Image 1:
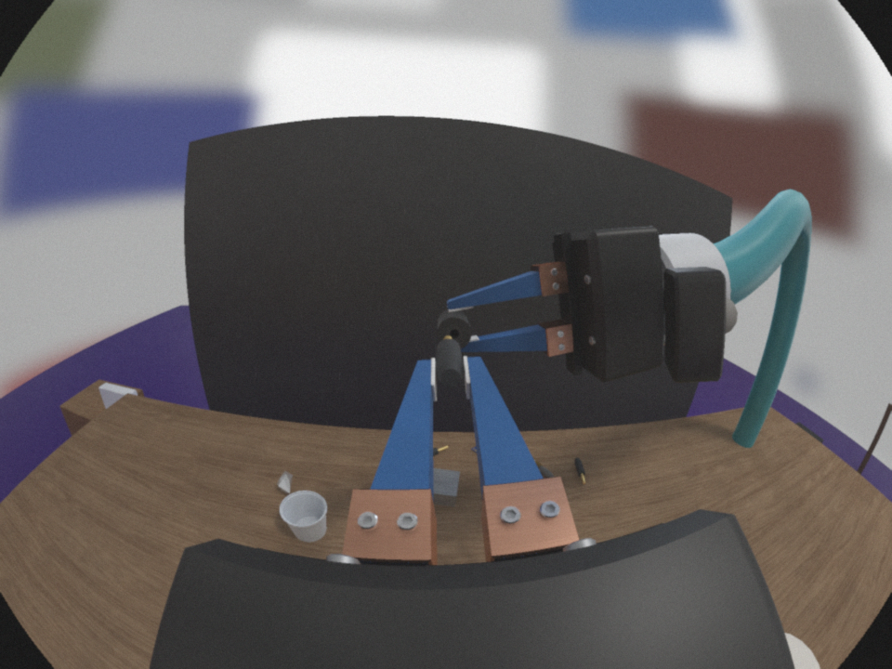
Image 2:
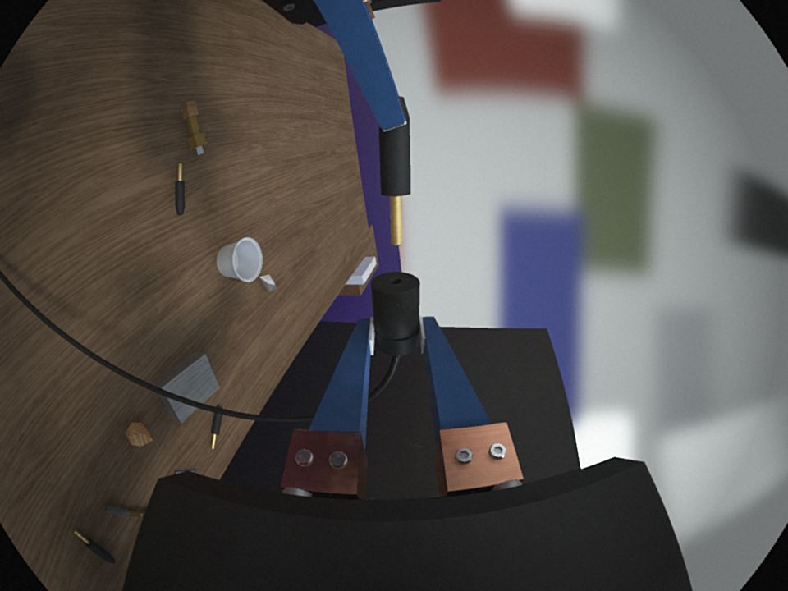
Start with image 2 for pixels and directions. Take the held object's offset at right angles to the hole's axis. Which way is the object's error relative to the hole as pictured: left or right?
Right
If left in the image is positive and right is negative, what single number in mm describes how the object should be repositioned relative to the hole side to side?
+0.9 mm
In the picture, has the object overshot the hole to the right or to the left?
It has overshot to the right.
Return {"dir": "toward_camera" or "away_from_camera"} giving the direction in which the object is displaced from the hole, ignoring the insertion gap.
{"dir": "away_from_camera"}
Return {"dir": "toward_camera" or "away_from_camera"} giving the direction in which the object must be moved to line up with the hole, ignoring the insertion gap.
{"dir": "toward_camera"}
